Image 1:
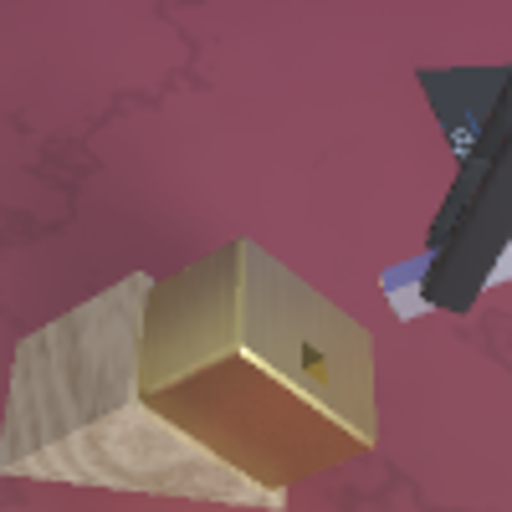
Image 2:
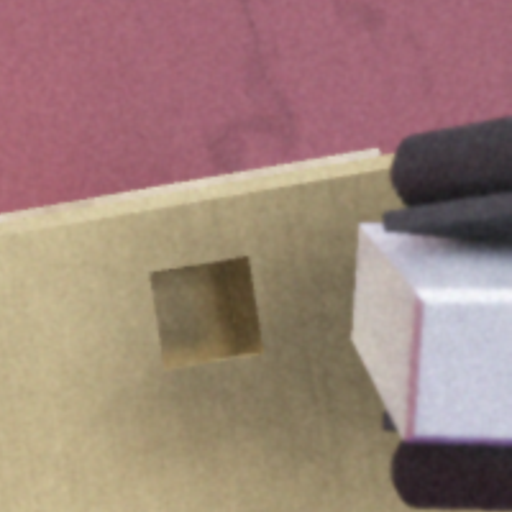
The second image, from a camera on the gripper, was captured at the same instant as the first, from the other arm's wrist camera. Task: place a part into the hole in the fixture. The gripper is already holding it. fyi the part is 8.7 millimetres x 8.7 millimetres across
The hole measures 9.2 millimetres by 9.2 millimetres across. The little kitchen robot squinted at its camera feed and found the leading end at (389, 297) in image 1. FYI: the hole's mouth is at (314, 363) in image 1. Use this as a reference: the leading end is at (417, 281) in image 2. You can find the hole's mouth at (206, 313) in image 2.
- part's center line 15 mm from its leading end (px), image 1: (451, 271)
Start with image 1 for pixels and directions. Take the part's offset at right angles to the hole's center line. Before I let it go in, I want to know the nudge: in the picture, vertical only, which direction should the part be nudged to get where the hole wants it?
Down
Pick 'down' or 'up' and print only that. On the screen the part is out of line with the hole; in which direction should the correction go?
down
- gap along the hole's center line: 29 mm
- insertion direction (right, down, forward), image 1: [-0.68, 0.47, 0.57]
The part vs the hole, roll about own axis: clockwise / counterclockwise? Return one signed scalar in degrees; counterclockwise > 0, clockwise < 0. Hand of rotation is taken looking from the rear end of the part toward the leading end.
-10
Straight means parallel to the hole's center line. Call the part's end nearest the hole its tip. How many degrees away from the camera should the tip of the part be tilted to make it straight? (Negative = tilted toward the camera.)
17°
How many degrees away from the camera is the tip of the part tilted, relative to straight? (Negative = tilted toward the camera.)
-17°
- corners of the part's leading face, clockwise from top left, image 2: (365, 229), (478, 229), (469, 333), (358, 332)
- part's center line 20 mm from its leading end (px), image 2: (457, 326)
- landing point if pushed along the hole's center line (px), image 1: (291, 346)
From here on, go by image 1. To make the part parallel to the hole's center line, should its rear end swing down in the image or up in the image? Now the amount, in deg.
4° up
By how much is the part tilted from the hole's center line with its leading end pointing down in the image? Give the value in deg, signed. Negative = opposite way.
-4
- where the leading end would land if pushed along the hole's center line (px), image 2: (298, 298)
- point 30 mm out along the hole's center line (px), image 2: (309, 299)
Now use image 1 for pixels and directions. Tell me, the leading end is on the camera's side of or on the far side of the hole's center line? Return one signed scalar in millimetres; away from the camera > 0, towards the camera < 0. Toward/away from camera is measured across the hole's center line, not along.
-6
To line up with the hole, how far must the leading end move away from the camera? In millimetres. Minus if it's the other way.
6
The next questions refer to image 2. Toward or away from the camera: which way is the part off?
Away from the camera
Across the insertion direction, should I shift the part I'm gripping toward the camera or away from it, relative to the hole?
I should shift it toward the camera.
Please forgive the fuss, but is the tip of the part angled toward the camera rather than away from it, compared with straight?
No
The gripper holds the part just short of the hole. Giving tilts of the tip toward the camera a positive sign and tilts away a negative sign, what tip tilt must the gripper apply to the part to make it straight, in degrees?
+15°
